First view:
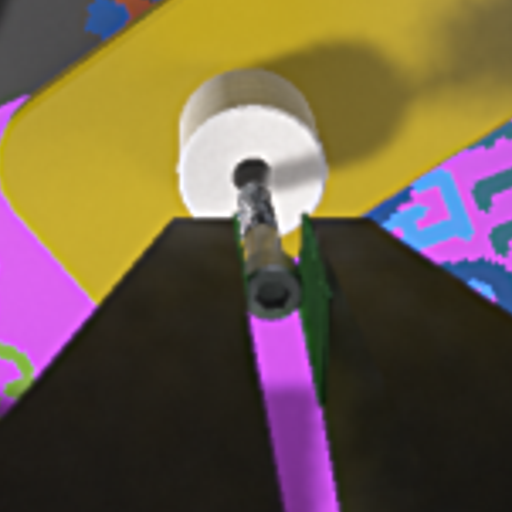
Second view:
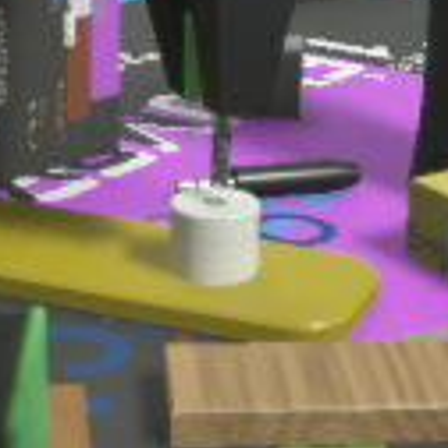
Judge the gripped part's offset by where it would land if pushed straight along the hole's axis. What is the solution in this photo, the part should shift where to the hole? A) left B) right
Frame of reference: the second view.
A
